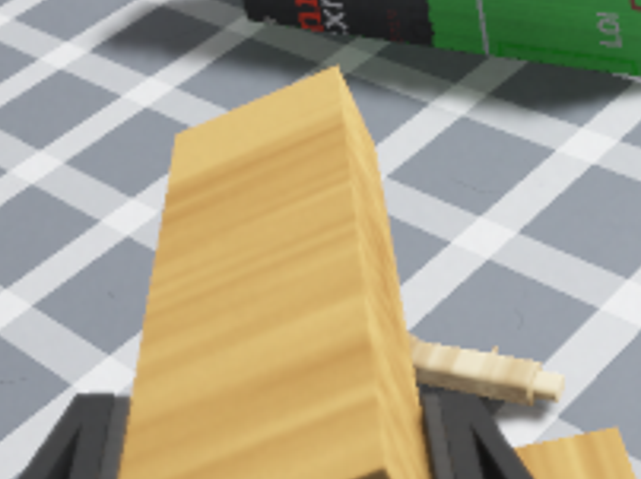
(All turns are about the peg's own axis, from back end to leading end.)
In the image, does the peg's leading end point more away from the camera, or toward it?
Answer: away
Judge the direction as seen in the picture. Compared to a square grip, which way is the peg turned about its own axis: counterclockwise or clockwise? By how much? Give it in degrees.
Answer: counterclockwise, 24°
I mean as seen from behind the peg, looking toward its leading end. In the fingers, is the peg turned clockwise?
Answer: no
